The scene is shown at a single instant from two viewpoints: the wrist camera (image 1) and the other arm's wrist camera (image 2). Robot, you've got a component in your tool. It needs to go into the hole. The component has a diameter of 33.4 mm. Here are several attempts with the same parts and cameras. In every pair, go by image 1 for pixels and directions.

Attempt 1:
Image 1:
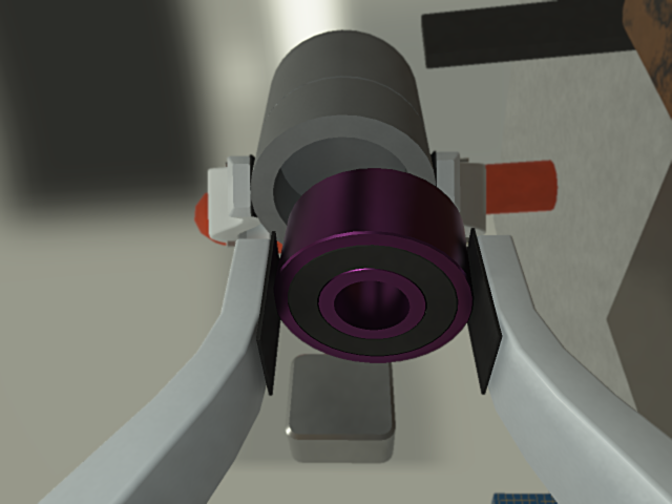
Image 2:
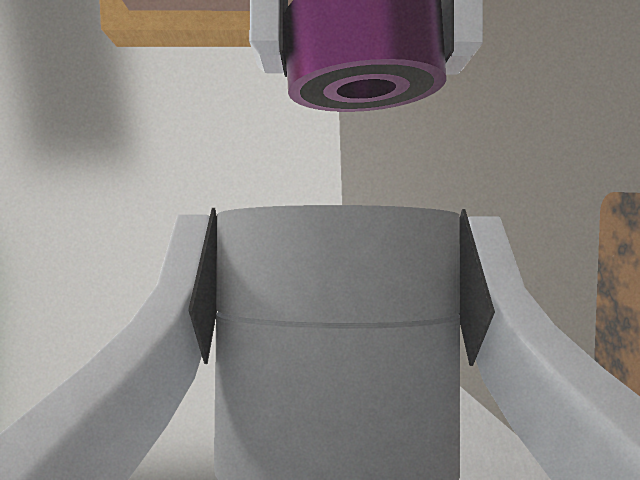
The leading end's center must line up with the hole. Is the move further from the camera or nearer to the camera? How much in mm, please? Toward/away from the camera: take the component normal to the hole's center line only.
Further, 11.7 mm

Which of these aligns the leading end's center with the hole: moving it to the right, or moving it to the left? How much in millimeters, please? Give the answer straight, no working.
Left, 6.5 mm

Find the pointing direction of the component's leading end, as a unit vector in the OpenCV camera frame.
[0.08, -0.69, 0.71]

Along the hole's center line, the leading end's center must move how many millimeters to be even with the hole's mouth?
28.2 mm

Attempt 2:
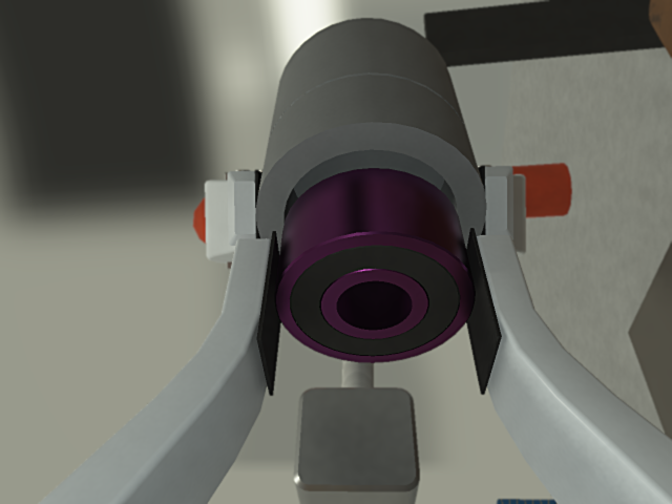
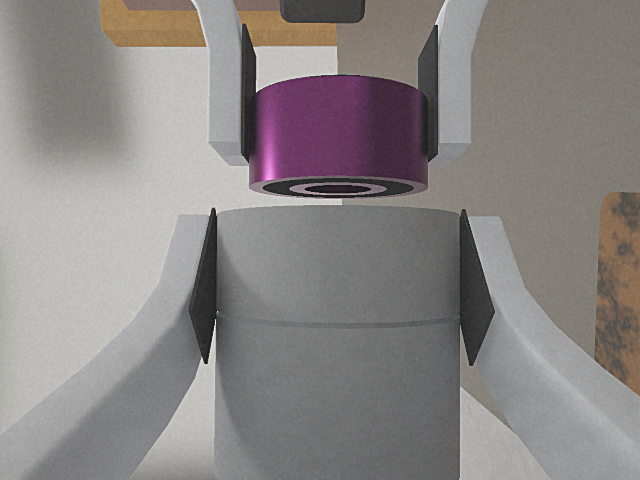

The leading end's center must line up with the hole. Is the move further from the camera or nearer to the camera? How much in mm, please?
0.0 mm

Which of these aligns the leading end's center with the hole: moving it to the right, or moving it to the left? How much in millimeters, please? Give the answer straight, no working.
0.0 mm

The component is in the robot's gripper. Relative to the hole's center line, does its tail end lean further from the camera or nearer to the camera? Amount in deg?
0°

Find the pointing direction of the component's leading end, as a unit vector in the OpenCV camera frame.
[0.01, -0.70, 0.72]

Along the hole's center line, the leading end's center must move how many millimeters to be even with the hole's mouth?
5.2 mm

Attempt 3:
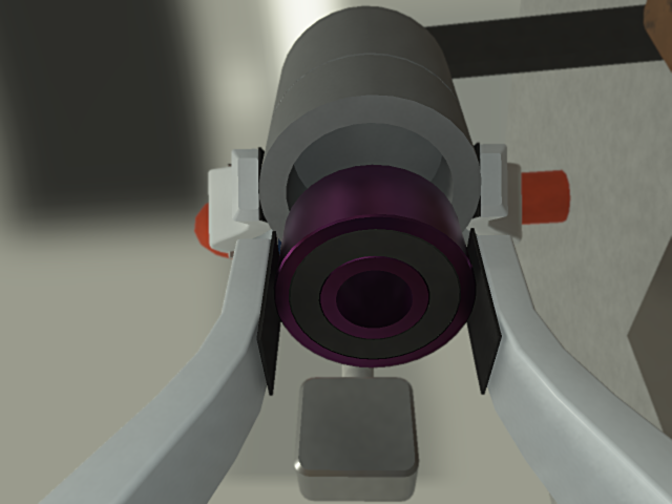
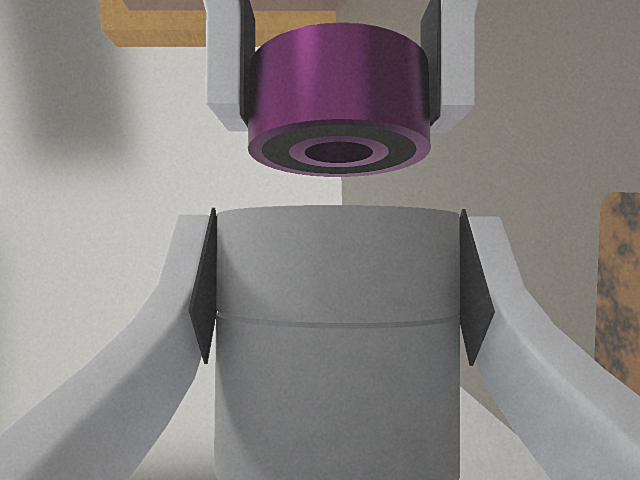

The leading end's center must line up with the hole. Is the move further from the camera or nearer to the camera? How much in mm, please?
Nearer, 2.2 mm

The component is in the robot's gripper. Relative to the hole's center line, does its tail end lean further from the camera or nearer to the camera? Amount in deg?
Nearer, 7°

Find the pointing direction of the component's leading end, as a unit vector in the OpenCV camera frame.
[0.02, -0.59, 0.81]

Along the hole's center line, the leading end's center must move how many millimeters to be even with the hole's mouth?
11.7 mm

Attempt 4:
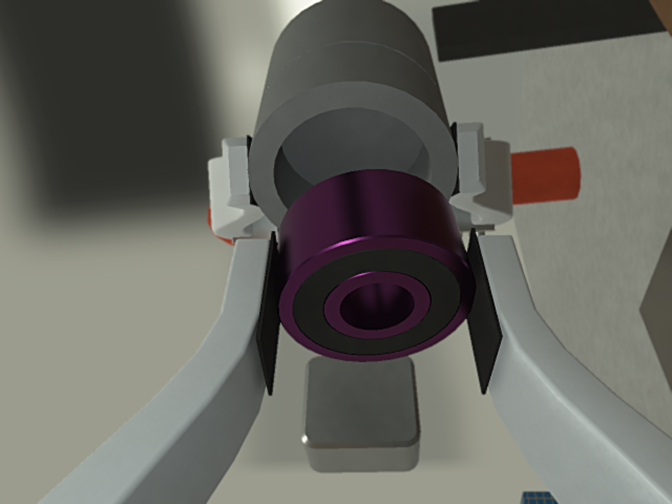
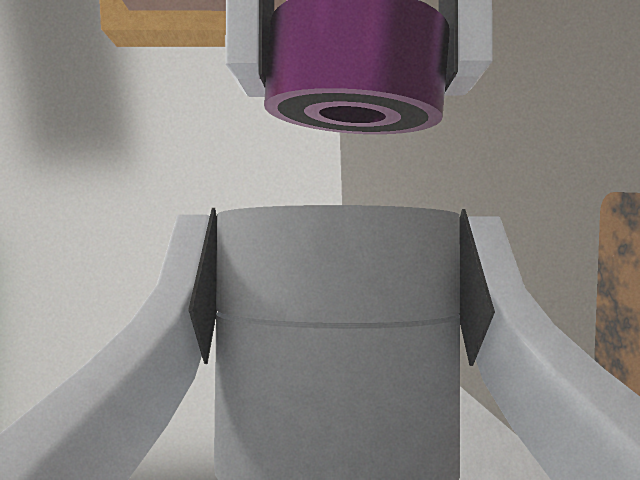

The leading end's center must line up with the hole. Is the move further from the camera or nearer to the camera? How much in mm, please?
Nearer, 0.2 mm

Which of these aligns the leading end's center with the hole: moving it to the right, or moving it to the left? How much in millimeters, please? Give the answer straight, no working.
Left, 2.7 mm

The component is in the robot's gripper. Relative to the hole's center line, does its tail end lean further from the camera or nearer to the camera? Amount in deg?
Further, 2°

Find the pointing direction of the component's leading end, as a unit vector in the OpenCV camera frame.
[-0.06, -0.71, 0.70]

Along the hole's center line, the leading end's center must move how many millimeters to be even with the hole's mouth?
19.3 mm

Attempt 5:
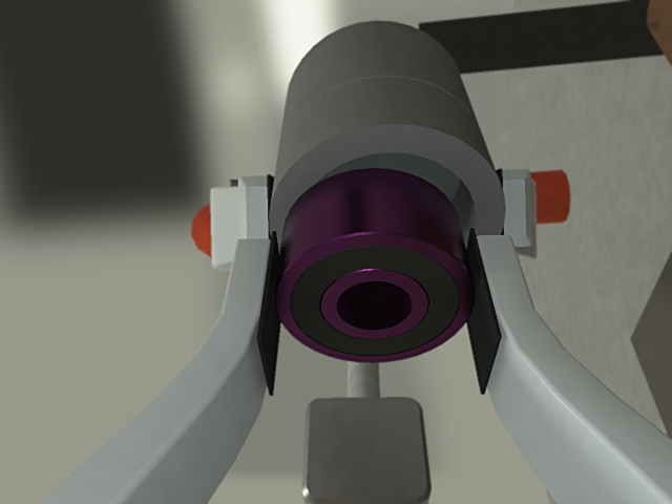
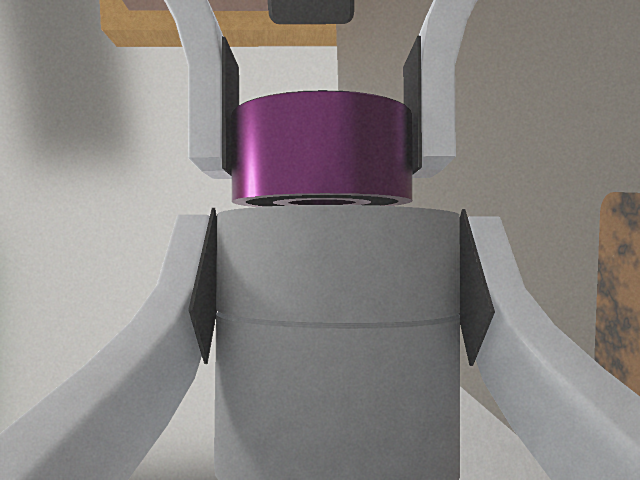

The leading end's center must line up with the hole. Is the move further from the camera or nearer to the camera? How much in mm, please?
Nearer, 0.7 mm

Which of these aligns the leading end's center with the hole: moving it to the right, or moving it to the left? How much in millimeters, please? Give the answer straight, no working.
Right, 3.0 mm

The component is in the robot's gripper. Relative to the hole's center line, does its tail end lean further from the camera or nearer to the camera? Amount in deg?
Further, 1°

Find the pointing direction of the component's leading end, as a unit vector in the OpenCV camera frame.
[0.01, -0.70, 0.72]

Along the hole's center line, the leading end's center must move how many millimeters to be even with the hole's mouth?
2.5 mm

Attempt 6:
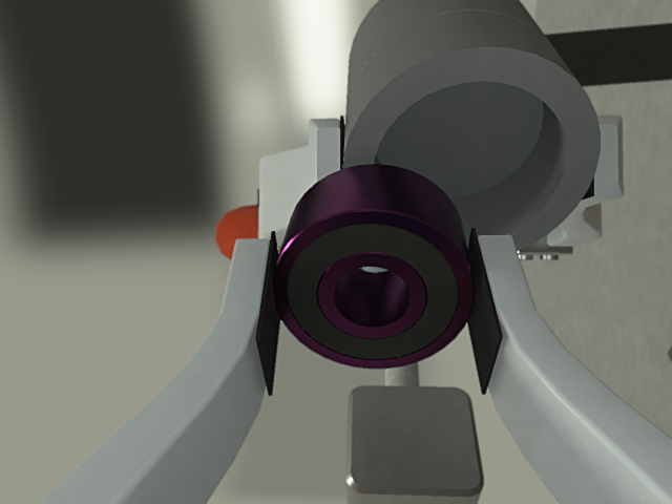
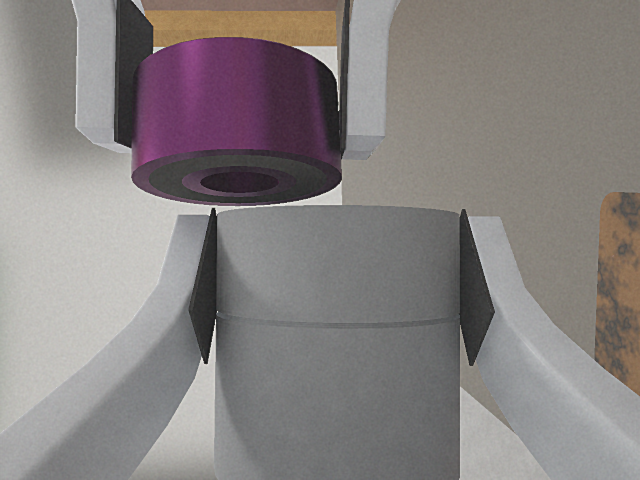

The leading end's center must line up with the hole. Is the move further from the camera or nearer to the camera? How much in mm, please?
Nearer, 10.3 mm

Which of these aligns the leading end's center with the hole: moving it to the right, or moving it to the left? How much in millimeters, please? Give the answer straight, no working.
Right, 18.5 mm

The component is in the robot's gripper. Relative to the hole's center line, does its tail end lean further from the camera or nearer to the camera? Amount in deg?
Nearer, 8°

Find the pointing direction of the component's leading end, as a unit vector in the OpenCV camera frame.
[0.09, -0.55, 0.83]

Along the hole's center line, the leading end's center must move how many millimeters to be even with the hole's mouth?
4.4 mm
